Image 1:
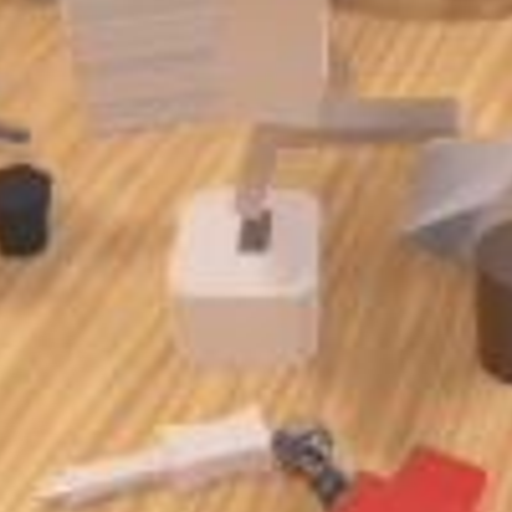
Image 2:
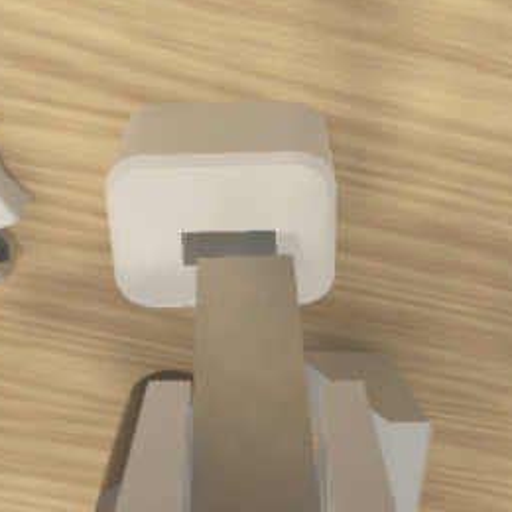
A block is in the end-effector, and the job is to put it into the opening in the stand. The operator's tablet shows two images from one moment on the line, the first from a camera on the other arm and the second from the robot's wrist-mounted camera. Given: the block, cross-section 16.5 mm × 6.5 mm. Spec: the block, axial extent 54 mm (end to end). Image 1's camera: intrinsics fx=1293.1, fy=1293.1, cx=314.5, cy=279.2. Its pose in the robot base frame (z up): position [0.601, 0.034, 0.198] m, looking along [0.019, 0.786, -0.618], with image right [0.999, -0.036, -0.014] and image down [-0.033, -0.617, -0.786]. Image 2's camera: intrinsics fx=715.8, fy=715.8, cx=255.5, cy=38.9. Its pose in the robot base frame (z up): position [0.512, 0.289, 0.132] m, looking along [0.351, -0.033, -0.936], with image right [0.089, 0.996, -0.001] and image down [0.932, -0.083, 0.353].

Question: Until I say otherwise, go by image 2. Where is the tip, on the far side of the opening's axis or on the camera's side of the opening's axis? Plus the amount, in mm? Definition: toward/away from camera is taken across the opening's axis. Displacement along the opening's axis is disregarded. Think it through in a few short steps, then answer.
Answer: Image 2: tip at [245, 263], opening at [229, 248]
Image 1: tip at [247, 200], opening at [254, 231]
Let g be the gap along the axis, d the offset away from image 2's camera, and s the offset to the right in image 2
s ≈ 3.0 mm
In image 2 it looks 2.5 mm out along the axis: 0.6 g + 0.8 d - 0.01 s = 2.5
In image 1 it looks 7.2 mm out along the axis: 0.81 g - 0.1 d + 0.58 s = 7.2
Solving: g = 6.5 mm, d = -1.7 mm
Final answer: Camera's side, 1.7 mm

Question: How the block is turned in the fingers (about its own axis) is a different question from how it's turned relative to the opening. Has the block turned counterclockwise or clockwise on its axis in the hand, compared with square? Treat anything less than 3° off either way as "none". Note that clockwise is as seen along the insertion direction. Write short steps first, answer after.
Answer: Across its tip, its midline runs from [203, 265] to [286, 262]
Square in the fingers, that would run from [203, 265] to [286, 262]
So it's rolled about 0°
Final answer: none

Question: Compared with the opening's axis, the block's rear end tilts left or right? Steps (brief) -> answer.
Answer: Tip at [245, 263]
30 mm back along its center line: [252, 444]
If it were straight, that would be at [241, 407]
The difference has a component of 13.0 px right
At about 7.28 px/mm, that's 13.0 / 7.28 = 1.8 mm
Its rear end leans asin(1.8 / 30) = 3° that way, so its tip points left
Final answer: Right

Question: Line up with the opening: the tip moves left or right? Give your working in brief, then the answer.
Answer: Tip at [245, 263], opening at [229, 248]
Gap along the axis ≈ 6.5 mm
Pushed straight in, it lands at [245, 240]
Its miss has a component of 16.2 px right
Scale that way ≈ 5.47 px/mm
Offset = 16.2 / 5.47 = 3.0 mm
Final answer: Left

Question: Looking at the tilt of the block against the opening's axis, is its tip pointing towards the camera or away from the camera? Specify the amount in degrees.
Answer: Towards, 16°
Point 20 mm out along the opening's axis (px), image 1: [251, 158]
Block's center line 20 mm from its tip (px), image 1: [268, 127]
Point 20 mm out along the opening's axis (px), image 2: [224, 327]
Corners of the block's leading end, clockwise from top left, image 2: [202, 256], [287, 253], [286, 270], [203, 273]
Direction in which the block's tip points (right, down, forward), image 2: [-0.05, -0.59, 0.80]
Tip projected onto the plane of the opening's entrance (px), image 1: [248, 223]

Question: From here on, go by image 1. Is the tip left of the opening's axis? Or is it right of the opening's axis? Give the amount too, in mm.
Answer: Left, 1.3 mm

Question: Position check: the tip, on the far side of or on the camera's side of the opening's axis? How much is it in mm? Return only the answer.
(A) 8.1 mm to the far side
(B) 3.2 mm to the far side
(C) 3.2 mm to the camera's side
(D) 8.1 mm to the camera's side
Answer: B

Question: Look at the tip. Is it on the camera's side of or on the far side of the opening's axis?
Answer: Far side
